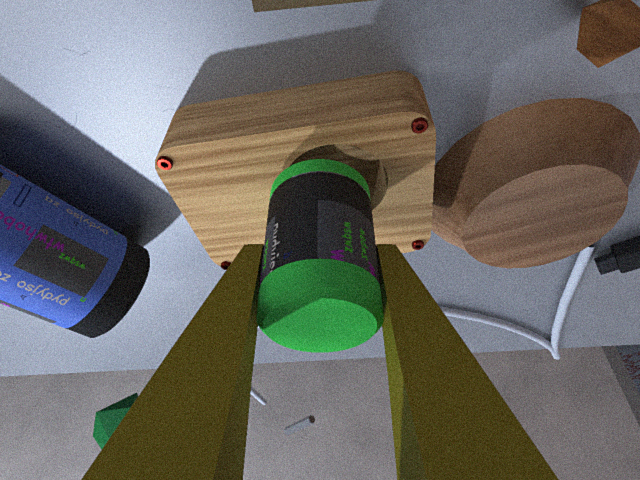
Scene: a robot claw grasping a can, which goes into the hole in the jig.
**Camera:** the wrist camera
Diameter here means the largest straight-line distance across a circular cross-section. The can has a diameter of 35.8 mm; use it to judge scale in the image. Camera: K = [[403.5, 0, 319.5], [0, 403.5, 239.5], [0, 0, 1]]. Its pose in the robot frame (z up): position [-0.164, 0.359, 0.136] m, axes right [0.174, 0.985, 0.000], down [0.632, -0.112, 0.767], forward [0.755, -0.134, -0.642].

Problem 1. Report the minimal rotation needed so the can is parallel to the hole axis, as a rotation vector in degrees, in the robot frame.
[0, 0, 0]
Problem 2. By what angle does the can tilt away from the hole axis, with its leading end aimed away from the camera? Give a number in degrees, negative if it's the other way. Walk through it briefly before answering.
Leading end at (320, 194)
50 mm back along its center line: (320, 316)
If it were straight, that would be at (320, 316)
The difference has a component of 0.0 px nearer to the camera
At about 1.75 px/mm, that's 0.0 / 1.75 = 0.0 mm
Its back end leans asin(0.0 / 50) = 0° that way
Answer: 0
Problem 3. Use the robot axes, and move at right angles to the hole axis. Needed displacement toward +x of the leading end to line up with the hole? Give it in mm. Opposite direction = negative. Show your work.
Move to the right ≈ 5.8 mm, along [0.15, 0.99, 0.00]
Move further from the camera ≈ -0.1 mm, along [0.99, -0.15, 0.00]
x: 5.8 × 0.15 + -0.1 × 0.99 = 0.8 mm
Answer: 0.8
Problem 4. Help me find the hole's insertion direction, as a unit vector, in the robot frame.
[0.00, 0.00, -1.00]
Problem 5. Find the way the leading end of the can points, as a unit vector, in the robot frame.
[0.00, 0.00, -1.00]
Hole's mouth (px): (335, 186)
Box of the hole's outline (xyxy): [283, 144, 388, 222]
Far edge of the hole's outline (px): (335, 222)
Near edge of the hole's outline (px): (335, 144)
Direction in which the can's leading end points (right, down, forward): [0.00, -0.77, 0.64]
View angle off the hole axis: 43°
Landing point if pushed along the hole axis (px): (320, 187)
